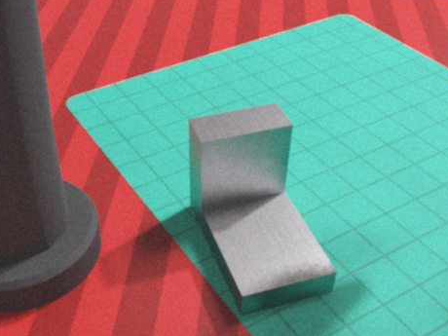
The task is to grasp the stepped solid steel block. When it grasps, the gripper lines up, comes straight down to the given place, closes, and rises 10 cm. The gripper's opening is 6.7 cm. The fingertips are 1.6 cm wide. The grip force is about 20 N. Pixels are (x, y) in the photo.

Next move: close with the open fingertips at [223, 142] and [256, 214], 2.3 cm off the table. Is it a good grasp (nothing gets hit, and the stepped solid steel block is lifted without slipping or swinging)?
Yes
